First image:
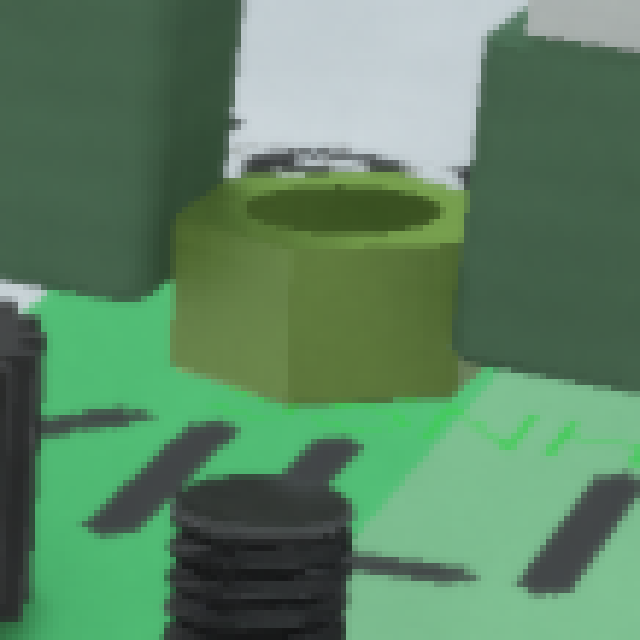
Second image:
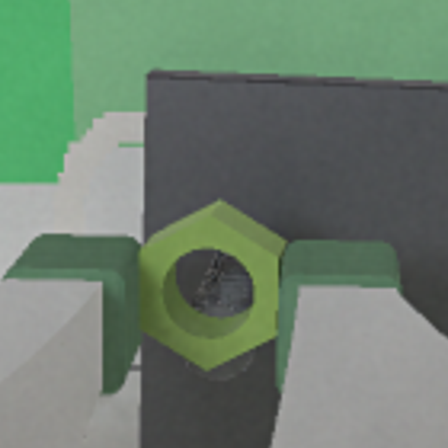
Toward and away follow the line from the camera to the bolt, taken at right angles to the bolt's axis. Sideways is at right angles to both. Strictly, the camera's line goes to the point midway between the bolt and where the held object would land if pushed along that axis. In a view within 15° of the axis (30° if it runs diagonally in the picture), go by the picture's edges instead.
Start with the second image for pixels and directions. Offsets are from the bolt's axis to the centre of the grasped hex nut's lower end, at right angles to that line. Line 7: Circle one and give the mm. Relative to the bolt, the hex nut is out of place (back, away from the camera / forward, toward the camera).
Forward, toward the camera, 7.7 mm
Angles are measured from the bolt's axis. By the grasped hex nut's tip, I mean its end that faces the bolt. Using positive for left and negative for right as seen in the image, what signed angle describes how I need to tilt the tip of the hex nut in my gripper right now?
1.9°
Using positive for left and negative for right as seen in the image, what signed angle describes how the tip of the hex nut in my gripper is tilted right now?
-1.9°
